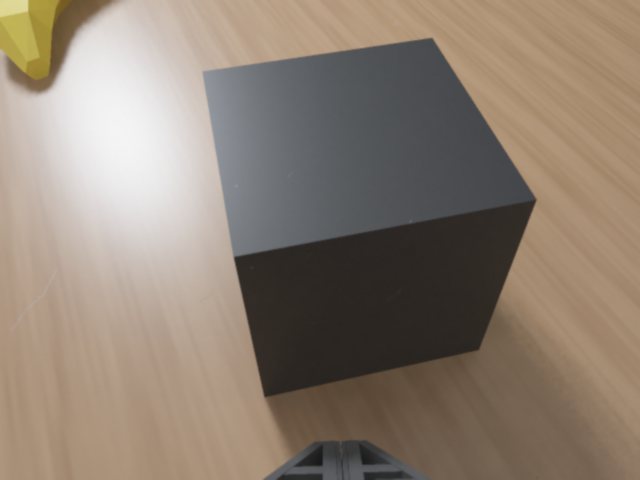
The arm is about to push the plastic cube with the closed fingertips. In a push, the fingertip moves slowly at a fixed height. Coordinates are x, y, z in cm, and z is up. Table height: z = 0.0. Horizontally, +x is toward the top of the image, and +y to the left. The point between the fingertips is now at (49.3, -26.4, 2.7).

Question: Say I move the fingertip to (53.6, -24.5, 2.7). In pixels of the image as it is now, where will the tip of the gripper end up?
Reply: (256, 278)

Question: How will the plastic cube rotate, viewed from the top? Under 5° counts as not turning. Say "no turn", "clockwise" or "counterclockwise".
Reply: clockwise
